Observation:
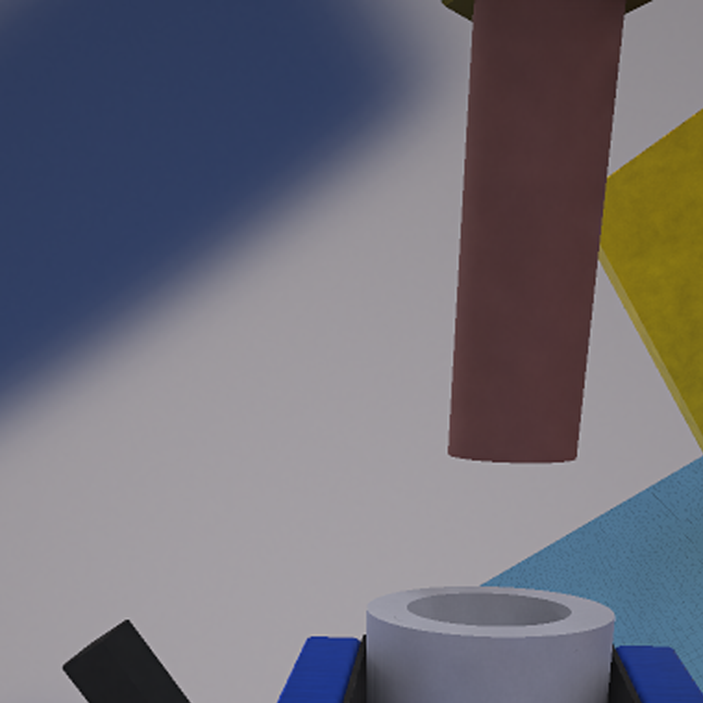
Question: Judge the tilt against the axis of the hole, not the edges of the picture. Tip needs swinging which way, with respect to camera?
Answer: Toward the camera.
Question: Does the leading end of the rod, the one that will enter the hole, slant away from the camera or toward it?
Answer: away
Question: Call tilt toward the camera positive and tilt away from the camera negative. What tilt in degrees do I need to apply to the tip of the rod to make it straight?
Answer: +3.9°
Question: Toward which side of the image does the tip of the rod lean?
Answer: Left
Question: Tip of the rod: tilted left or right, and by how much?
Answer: Left by 1.7°
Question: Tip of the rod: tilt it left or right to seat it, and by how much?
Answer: Right by 1.7°
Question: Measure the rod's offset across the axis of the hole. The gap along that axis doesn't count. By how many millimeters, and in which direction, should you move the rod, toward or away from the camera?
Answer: 12.5 mm toward the camera
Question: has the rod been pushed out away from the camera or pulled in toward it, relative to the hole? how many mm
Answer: pushed out away from the camera, 12.5 mm
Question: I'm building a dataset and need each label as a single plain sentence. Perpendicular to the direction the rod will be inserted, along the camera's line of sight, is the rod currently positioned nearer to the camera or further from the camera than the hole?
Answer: It is positioned further from the camera.
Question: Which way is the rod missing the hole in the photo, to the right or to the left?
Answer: It's missing it to the right.
